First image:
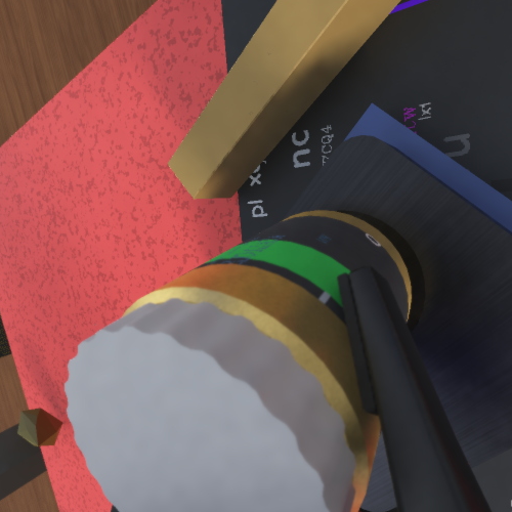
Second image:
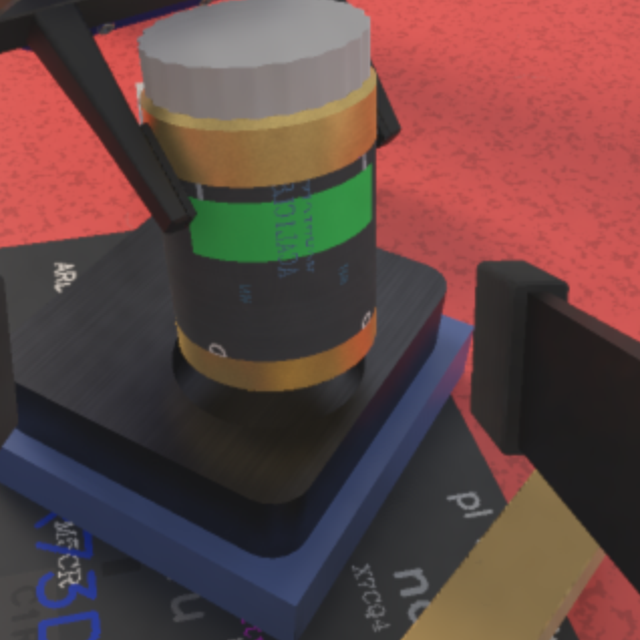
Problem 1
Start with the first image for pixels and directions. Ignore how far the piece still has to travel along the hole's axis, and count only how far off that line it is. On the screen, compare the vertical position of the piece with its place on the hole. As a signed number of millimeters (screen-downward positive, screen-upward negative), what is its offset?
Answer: -1.9 mm

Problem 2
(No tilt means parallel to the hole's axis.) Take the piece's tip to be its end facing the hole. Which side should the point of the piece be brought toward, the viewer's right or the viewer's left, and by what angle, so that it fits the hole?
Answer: The viewer's right, 4°

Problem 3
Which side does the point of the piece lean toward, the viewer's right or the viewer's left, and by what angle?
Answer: The viewer's left, 4°

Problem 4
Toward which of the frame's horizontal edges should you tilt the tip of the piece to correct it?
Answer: Toward the bottom edge

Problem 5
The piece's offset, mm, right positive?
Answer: -2.5 mm

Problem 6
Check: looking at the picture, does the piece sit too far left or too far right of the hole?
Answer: Too far left

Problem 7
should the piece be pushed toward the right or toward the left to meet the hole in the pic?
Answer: toward the right
